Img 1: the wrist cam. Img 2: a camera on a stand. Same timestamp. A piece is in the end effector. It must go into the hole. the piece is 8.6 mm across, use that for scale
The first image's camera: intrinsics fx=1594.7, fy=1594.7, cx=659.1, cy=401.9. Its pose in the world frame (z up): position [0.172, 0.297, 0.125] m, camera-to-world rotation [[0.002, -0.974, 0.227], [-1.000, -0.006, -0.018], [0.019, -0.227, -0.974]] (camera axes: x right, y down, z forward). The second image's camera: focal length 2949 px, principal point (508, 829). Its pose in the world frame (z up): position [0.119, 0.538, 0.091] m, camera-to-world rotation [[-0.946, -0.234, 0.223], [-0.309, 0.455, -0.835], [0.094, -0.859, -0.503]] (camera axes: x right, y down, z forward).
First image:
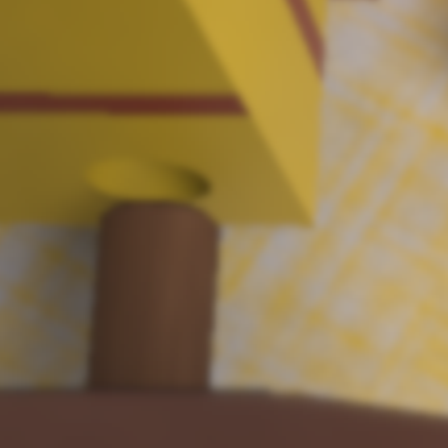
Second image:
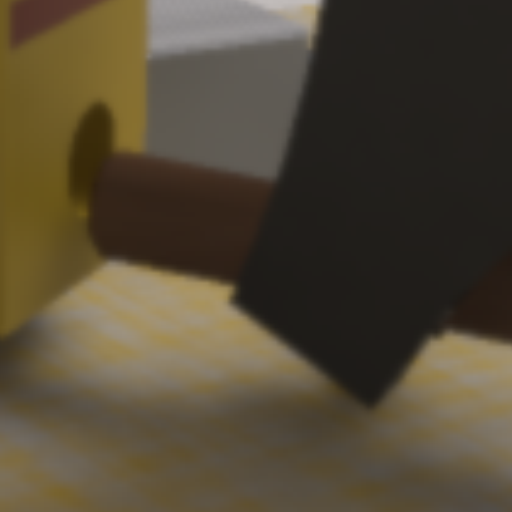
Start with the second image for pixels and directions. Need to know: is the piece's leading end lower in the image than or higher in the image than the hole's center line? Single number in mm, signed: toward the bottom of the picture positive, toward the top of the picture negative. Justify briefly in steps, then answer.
Tip at (107, 203), hole at (91, 158)
Gap along the axis ≈ 1.4 mm
Pushed straight in, it lands at (91, 200)
Its miss has a component of 40.7 px toward the bottom of the picture
Scale that way ≈ 13.06 px/mm
Offset = 40.7 / 13.06 = 3.1 mm
Final answer: +3.1
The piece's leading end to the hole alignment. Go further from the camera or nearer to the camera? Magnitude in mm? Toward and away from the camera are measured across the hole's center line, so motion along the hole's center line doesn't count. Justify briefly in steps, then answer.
The second image: tip at (107, 203), hole at (91, 158)
The first image: tip at (162, 215), hole at (148, 181)
Let g be the gap along the axis, d the offset away from the second image's camera, and s the offset downward in the second image
s ≈ 3.1 mm
In the second image it looks 1.7 mm out along the axis: 0.92 g + 0.4 d = 1.7
In the first image it looks 1.1 mm across the axis (right is positive): 1.0 d - 0.04 s = 1.1
Solving: g = 1.3 mm, d = 1.2 mm
Final answer: 1.2 mm nearer
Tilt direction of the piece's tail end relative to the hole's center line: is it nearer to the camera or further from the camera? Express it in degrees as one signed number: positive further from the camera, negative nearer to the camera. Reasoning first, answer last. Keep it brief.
If it were straight, the piece would be seen about 67° from end-on
It's seen about 67° from end-on
Its tail end leans 67 - 67 = 0°
Final answer: 0
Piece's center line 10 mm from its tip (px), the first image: (152, 346)
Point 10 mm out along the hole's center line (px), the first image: (138, 315)
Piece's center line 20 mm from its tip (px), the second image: (344, 252)
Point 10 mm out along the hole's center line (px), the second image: (209, 182)
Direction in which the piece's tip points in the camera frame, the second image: [-0.95, -0.23, 0.22]
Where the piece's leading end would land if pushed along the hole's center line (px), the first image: (163, 197)
